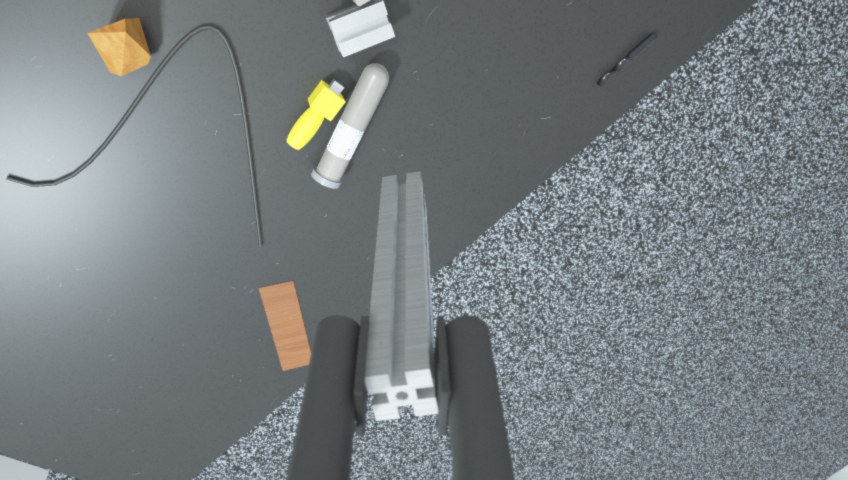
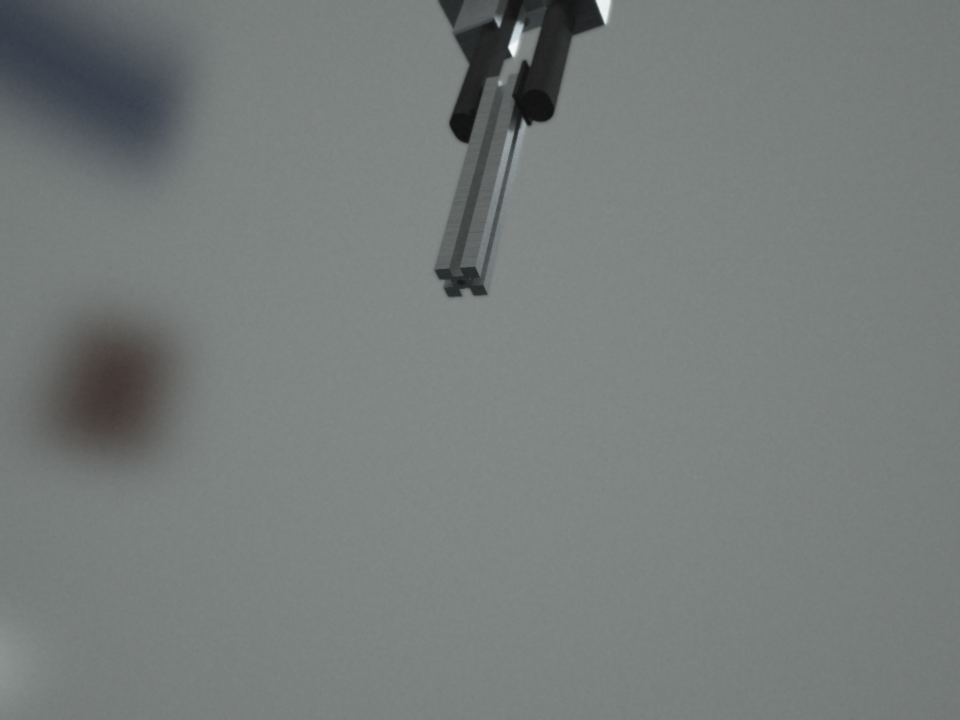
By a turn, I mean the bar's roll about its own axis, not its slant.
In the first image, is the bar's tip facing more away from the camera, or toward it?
away
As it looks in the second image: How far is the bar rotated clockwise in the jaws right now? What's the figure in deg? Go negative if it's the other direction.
10
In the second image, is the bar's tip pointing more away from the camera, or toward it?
toward
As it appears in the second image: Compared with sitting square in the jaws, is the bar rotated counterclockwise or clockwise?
clockwise
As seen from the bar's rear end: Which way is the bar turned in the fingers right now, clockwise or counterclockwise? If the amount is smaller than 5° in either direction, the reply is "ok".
counterclockwise
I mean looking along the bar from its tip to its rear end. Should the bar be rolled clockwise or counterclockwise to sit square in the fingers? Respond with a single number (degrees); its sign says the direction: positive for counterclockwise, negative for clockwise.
10
